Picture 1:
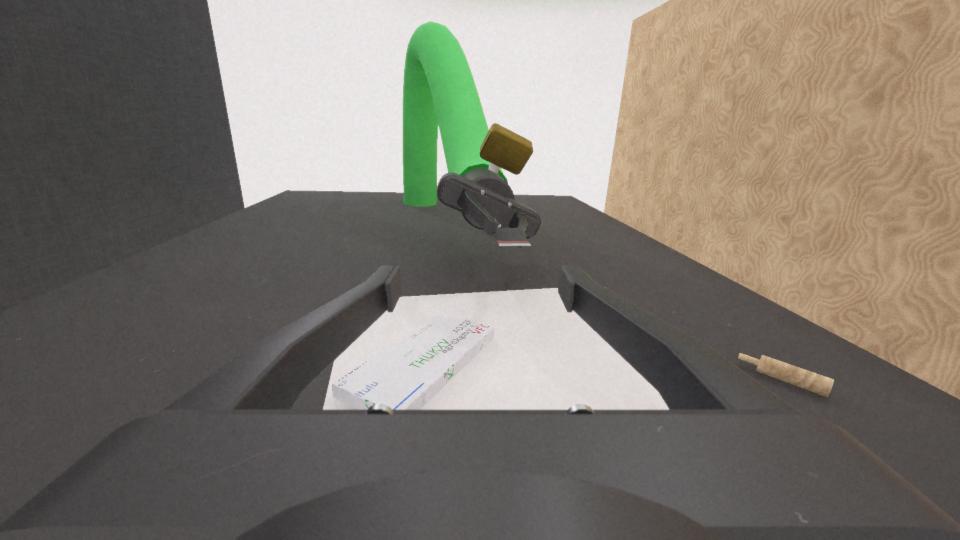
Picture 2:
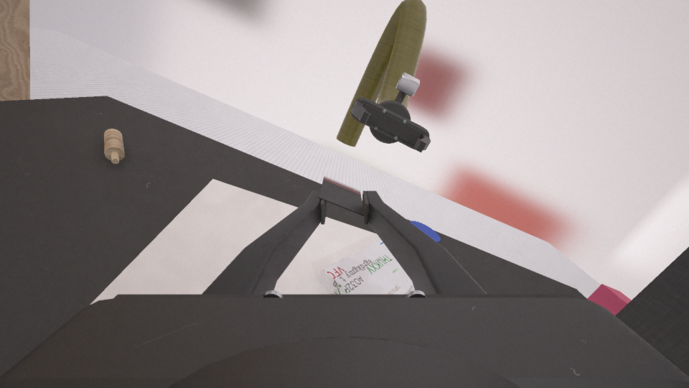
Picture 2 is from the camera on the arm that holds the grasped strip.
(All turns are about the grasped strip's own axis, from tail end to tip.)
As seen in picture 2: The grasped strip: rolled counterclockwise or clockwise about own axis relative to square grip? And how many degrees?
Clockwise, 23°
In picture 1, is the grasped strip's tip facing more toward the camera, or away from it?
Toward
